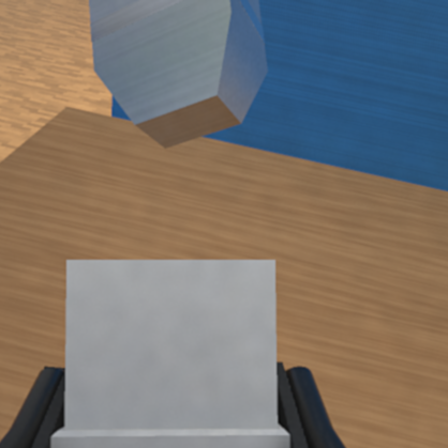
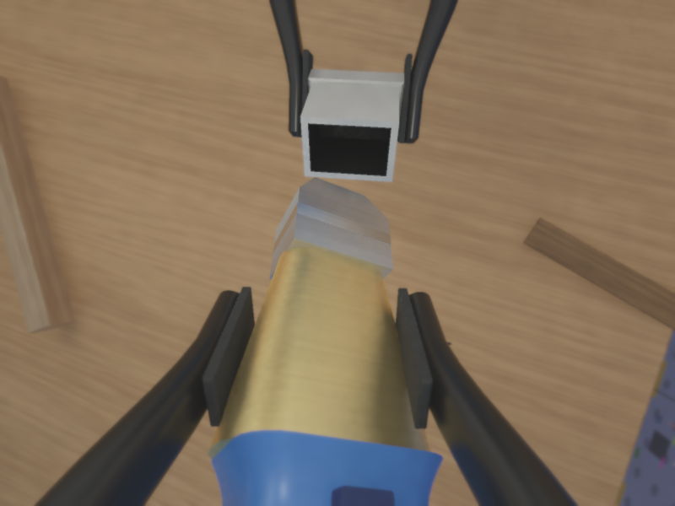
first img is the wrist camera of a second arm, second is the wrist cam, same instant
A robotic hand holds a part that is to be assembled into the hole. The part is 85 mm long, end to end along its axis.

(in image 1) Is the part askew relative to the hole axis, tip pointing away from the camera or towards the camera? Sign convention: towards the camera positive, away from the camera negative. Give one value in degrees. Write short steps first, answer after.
Tip at (188,124)
20 mm back along its center line: (178,19)
If it were straight, that would be at (188,11)
The difference has a component of 6.8 px away from the camera
At about 3.67 px/mm, that's 6.8 / 3.67 = 1.9 mm
Its rear end leans asin(1.9 / 20) = 5° that way, so its tip points towards the camera
So: 5

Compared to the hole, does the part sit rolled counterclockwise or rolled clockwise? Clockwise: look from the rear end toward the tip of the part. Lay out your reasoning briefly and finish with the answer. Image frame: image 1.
Across its tip, its midline runs from (150,137) to (229,110)
Matched to the hole, that would run from (144,128) to (233,120)
So it's rolled about 26° clockwise
So: clockwise

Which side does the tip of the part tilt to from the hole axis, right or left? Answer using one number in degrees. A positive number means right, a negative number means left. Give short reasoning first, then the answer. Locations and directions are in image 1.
Tip at (188,124)
20 mm back along its center line: (178,19)
If it were straight, that would be at (188,11)
The difference has a component of 10.5 px left
At about 5.74 px/mm, that's 10.5 / 5.74 = 1.8 mm
Its rear end leans asin(1.8 / 20) = 5° that way, so its tip points right
So: 5

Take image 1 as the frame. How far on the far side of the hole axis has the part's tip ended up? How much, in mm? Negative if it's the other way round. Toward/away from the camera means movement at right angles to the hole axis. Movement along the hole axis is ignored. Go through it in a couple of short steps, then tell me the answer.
Image 1: tip at (188,124), hole at (174,271)
Image 2: tip at (332,198), hole at (348,150)
Let g be the gap along the axis, d the offset away from image 1's camera, and s the offset to the right in image 1
s ≈ 2.4 mm
In image 1 it looks 25.0 mm out along the axis: 0.99 g - 0.15 d = 25.0
In image 2 it looks 13.7 mm out along the axis: 0.53 g + 0.84 d + 0.13 s = 13.7
Solving: g = 25.3 mm, d = 0.0 mm
So: 0.0

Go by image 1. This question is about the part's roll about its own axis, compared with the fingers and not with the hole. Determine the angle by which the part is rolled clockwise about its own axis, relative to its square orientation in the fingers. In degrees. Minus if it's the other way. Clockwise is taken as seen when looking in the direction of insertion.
26

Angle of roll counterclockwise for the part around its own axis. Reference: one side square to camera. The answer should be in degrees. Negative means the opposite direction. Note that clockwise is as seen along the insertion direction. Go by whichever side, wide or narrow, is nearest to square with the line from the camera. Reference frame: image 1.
-24
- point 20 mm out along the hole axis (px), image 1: (174,154)
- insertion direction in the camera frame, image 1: [0.00, 1.00, -0.06]
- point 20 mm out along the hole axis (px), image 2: (342,187)
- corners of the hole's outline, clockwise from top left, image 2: (307,123), (391,127), (386,176), (310,171)
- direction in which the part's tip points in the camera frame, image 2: [0.01, -0.77, 0.64]
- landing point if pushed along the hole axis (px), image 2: (341,150)
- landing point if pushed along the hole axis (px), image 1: (189,271)
